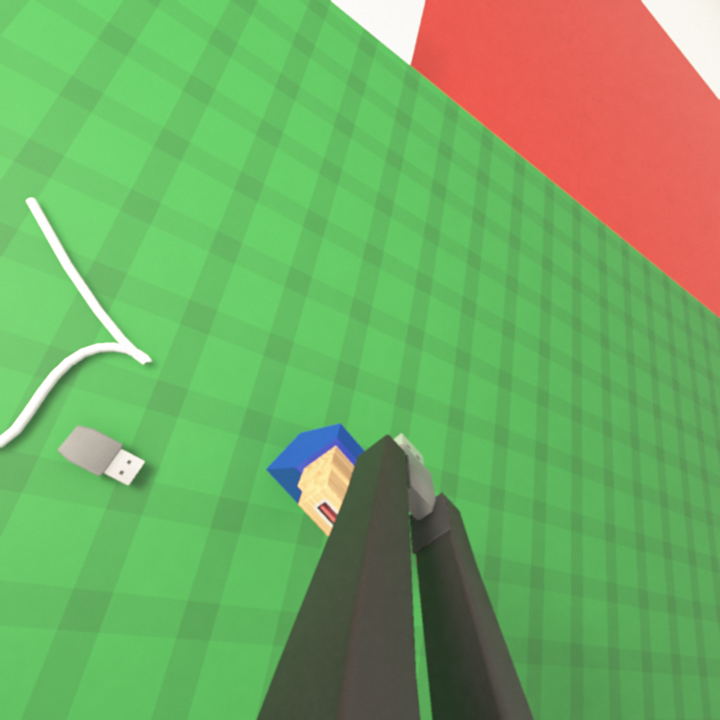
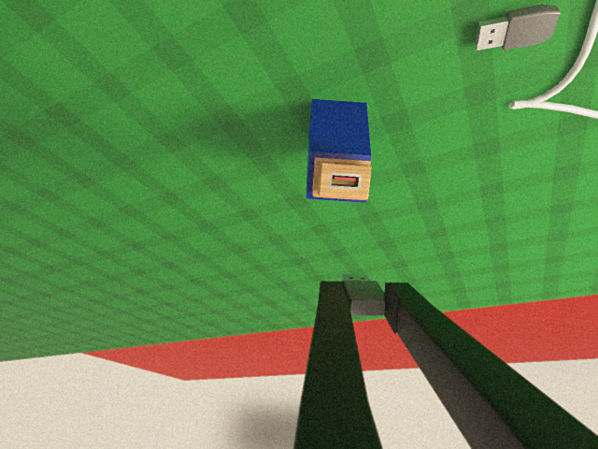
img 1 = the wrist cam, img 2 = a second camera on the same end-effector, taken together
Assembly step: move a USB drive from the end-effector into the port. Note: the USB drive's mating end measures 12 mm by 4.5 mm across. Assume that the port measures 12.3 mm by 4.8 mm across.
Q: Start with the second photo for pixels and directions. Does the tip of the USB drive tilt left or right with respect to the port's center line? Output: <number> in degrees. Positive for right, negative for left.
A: 0.0

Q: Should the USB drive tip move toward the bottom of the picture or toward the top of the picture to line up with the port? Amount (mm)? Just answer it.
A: 44.5 mm up

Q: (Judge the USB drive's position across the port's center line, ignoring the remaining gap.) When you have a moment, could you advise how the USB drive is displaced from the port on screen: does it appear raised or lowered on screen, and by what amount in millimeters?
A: Lowered, 44.5 mm

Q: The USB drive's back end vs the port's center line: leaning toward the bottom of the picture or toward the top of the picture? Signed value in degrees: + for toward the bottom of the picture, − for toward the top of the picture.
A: 0.0

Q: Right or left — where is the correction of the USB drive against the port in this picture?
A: Left

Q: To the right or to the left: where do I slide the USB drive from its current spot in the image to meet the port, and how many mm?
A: To the left, 4.7 mm

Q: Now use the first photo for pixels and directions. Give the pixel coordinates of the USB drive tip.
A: [407, 448]

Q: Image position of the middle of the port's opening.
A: [330, 515]

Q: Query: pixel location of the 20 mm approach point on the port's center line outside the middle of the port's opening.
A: [323, 550]

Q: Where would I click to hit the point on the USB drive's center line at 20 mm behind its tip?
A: [410, 477]

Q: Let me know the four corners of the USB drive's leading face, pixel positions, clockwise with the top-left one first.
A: [392, 440], [401, 432], [423, 456], [413, 463]

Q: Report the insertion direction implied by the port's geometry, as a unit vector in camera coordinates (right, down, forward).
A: [0.06, -0.27, 0.96]

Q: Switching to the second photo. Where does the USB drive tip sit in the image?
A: [354, 278]

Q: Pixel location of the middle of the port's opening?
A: [345, 181]

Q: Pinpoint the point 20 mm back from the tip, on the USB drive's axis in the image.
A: [362, 295]

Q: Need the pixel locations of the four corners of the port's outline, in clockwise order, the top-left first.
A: [332, 174], [359, 176], [358, 187], [331, 185]

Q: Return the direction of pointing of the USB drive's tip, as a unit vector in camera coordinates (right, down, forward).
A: [0.00, -0.19, 0.98]

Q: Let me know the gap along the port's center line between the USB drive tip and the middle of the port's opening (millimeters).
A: 5.7

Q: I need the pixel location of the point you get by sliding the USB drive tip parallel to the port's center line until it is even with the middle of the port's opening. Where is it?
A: [352, 274]

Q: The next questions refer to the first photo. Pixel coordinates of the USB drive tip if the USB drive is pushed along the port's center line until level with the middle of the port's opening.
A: [407, 440]

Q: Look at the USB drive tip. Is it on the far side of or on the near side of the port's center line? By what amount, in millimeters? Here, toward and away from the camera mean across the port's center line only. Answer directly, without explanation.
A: 35.8 mm to the near side
